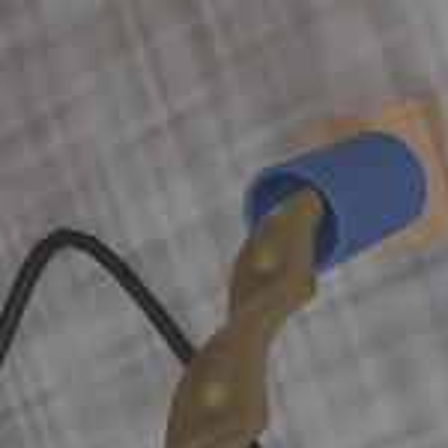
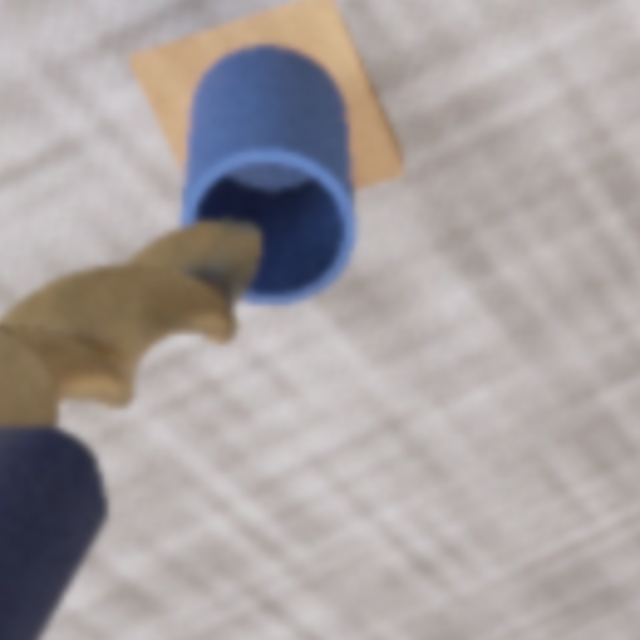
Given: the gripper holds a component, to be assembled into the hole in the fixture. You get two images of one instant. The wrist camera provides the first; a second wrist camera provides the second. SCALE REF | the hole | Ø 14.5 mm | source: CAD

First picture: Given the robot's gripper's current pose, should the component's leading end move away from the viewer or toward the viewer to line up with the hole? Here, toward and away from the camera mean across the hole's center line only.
Away
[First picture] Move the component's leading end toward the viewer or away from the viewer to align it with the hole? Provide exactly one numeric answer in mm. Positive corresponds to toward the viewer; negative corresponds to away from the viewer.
-4.8
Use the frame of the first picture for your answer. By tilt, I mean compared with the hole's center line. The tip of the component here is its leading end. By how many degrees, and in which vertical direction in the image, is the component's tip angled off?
21° up
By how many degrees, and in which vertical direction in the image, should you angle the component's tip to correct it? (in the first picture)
21° down
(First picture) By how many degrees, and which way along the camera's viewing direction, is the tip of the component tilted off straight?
5° away from the camera
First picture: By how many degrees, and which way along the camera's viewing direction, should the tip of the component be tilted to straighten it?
5° toward the camera
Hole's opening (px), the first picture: (294, 221)
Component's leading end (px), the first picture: (301, 219)
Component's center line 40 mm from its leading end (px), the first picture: (231, 387)
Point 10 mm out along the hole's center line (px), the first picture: (259, 237)
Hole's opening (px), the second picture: (269, 229)
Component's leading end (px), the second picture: (225, 273)
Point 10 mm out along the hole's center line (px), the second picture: (269, 273)
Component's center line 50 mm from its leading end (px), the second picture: (33, 374)
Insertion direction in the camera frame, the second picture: [-0.22, -0.50, 0.84]
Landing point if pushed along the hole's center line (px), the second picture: (226, 250)
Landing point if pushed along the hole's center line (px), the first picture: (318, 211)
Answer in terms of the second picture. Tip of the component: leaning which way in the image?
Right
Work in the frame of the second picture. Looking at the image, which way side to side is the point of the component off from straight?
Right
